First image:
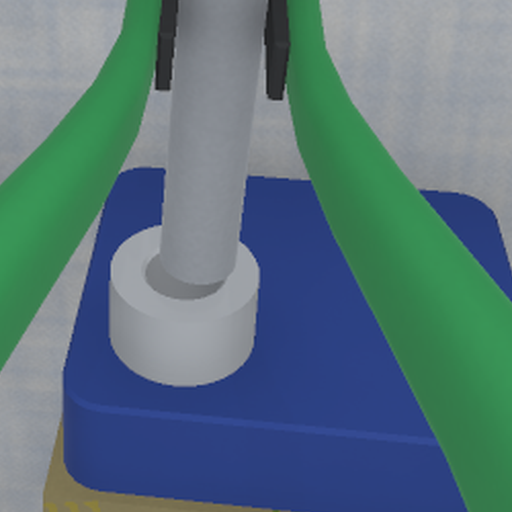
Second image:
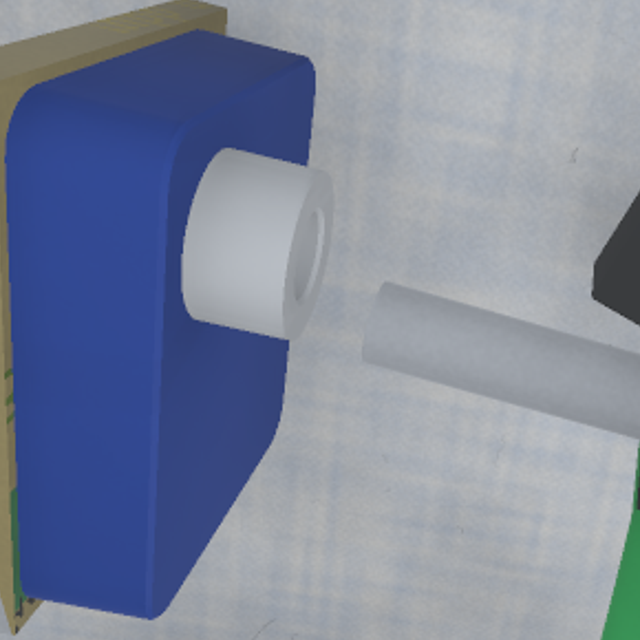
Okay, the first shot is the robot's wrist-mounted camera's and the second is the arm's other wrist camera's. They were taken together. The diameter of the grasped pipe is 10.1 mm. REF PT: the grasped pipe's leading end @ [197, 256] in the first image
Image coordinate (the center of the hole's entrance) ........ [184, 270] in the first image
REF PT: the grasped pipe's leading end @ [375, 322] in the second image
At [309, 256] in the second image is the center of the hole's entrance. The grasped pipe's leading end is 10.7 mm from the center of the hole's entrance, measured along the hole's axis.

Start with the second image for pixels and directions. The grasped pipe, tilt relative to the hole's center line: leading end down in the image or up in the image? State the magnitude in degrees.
3.1° up
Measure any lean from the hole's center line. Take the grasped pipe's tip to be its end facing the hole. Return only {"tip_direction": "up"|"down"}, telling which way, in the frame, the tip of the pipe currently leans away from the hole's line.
{"tip_direction": "up"}
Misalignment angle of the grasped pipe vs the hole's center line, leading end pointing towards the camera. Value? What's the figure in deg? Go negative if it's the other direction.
-2.0
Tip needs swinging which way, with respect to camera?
Toward the camera.
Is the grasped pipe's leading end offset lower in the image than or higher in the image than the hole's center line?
lower
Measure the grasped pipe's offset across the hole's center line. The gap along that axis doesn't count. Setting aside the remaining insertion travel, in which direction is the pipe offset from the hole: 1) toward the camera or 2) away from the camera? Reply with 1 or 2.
1
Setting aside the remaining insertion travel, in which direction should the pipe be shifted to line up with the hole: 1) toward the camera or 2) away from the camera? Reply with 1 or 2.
2
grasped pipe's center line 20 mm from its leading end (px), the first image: [210, 133]
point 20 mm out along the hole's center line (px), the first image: [190, 154]
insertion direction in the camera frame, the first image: [-0.03, 0.90, 0.44]
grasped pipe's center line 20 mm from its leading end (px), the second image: [538, 368]
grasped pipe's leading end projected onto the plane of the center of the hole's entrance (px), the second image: [284, 301]
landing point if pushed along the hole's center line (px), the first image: [194, 319]
